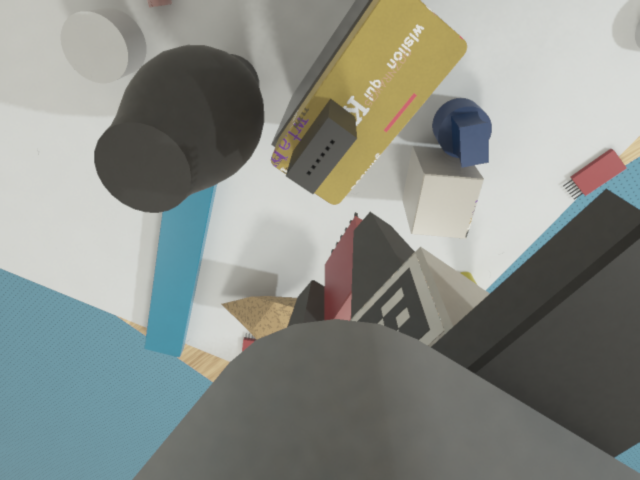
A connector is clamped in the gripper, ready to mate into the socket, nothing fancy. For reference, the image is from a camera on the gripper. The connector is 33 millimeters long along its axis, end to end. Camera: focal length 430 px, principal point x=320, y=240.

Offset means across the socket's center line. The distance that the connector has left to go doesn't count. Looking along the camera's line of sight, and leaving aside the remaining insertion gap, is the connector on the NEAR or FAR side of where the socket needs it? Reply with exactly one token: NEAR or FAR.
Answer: FAR
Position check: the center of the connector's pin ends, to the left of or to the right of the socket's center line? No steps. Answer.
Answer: right
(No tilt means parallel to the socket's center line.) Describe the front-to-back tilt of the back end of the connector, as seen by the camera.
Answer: Leaning toward the camera
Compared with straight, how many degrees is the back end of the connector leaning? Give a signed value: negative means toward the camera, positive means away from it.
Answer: -3°
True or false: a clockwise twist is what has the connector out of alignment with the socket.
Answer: False
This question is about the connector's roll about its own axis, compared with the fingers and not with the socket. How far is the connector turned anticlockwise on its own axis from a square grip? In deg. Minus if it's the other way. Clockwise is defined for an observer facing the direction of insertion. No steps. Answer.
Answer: 8
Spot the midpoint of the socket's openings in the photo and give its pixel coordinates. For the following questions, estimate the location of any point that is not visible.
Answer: x=320, y=158
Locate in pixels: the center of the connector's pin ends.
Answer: x=344, y=232
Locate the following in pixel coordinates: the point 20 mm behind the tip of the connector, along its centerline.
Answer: x=347, y=271
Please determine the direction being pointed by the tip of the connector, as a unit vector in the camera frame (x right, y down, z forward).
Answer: [0.01, -0.47, 0.88]
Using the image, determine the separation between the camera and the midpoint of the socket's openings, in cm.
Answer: 13.7 cm
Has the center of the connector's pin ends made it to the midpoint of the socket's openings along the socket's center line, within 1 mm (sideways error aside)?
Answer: no
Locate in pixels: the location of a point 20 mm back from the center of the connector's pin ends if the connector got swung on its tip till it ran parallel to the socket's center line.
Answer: x=344, y=276
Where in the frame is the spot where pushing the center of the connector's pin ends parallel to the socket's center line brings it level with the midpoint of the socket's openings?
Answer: x=344, y=189
